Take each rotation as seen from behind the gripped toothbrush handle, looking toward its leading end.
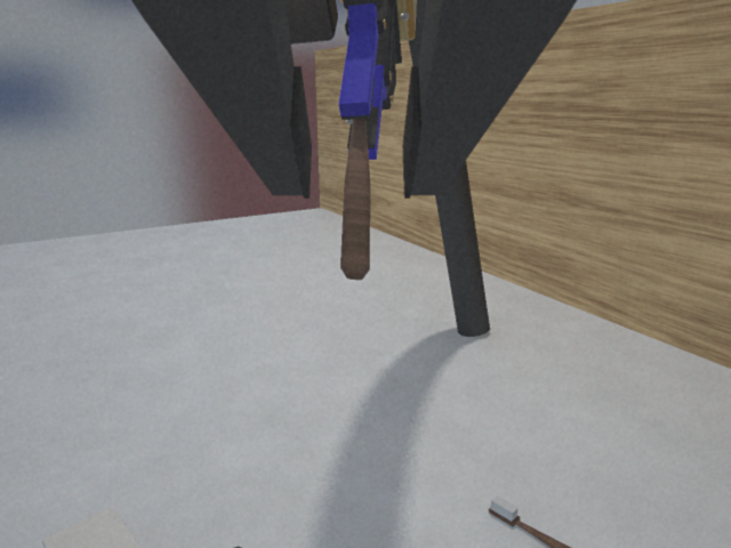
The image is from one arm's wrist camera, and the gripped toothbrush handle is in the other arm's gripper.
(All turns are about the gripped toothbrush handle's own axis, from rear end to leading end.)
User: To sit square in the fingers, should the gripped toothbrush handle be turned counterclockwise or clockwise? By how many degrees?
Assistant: clockwise, 17 deg

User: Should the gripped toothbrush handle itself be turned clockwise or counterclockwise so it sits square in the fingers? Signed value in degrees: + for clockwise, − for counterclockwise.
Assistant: +17

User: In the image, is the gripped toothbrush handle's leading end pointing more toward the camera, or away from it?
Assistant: toward
